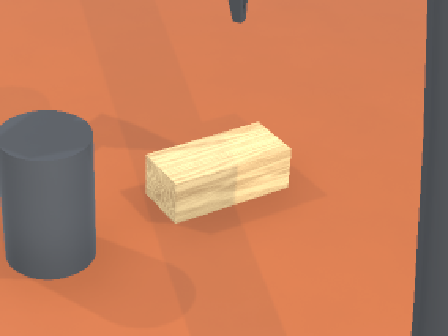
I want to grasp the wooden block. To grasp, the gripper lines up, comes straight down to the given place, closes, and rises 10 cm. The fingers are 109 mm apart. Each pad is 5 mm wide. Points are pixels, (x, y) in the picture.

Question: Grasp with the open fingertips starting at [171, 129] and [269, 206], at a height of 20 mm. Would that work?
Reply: Yes.
